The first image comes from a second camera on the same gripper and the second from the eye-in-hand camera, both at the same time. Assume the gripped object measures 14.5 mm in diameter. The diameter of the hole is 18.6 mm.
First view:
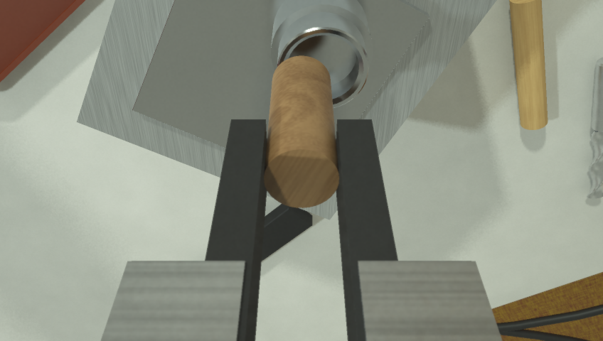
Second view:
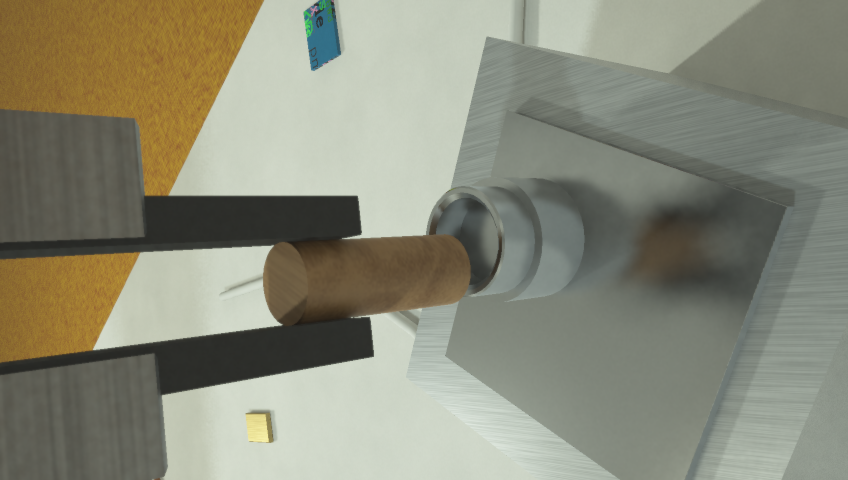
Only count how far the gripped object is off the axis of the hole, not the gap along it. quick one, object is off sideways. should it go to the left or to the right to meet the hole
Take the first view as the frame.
to the right
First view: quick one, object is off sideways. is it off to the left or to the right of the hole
to the left
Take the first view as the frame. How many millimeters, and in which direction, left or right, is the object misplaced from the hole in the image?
5 mm, left
